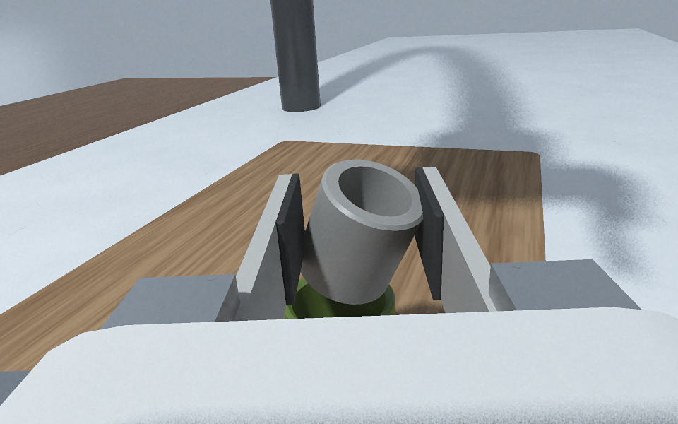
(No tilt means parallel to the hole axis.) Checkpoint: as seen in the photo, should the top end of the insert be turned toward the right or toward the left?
left
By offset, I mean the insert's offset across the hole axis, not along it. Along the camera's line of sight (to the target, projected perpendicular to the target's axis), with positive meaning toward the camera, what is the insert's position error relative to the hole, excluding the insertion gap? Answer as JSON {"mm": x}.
{"mm": 4.3}
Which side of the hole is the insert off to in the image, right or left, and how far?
Right, 2.1 mm
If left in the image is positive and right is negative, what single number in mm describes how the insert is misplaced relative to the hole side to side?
-2.1 mm
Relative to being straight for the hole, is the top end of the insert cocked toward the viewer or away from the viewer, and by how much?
Toward the viewer, 16°
